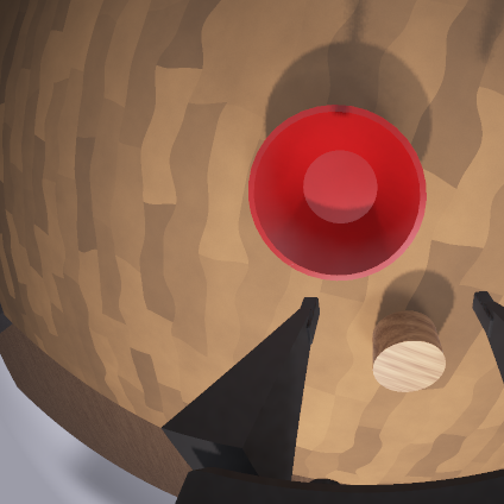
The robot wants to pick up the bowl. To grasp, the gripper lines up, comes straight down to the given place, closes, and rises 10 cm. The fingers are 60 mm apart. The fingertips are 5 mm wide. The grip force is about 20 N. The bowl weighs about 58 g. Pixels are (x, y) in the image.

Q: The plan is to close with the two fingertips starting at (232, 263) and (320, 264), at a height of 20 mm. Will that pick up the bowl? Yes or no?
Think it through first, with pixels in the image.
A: Way in: a finger hits the bowl at (323, 273).
Answer: No
